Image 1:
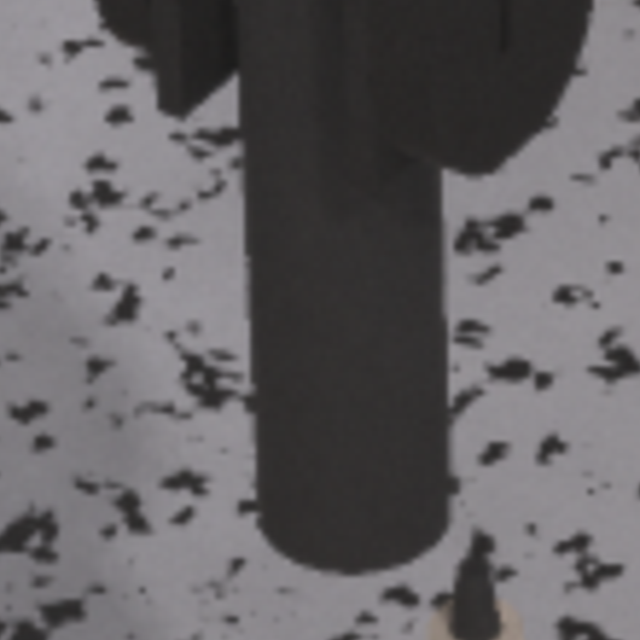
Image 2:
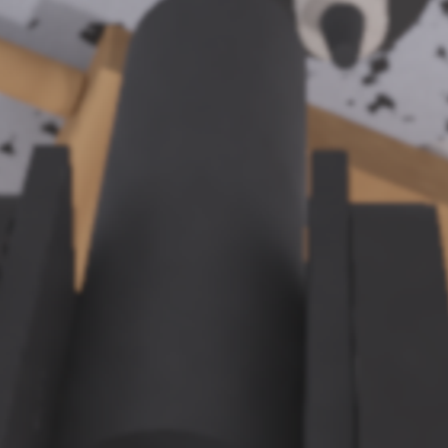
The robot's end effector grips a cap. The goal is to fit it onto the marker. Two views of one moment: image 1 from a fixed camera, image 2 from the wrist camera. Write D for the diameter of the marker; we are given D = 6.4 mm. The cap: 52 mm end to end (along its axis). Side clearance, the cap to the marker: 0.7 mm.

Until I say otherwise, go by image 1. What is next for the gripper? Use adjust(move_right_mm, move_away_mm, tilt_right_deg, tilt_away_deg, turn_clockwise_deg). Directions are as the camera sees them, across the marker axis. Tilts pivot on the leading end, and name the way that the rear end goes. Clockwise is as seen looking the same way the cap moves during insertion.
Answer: adjust(6.9, -4.5, -1, -4, 0)
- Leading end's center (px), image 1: (355, 516)
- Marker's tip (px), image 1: (472, 567)
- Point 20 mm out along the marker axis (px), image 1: (460, 314)
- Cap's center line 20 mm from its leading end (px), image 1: (345, 250)
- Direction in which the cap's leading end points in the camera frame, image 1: [0.00, 0.83, 0.56]
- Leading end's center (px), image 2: (216, 66)
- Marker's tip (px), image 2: (345, 56)
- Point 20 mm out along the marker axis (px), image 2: (356, 215)
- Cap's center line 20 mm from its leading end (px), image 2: (202, 207)
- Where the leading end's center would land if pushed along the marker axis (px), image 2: (216, 62)
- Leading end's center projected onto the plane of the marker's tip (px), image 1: (355, 523)

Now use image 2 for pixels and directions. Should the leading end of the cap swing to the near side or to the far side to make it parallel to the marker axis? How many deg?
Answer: 3° to the near side

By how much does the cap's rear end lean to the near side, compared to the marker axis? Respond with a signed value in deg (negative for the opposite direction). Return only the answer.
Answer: 3

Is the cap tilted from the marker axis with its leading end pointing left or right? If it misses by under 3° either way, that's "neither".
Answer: neither
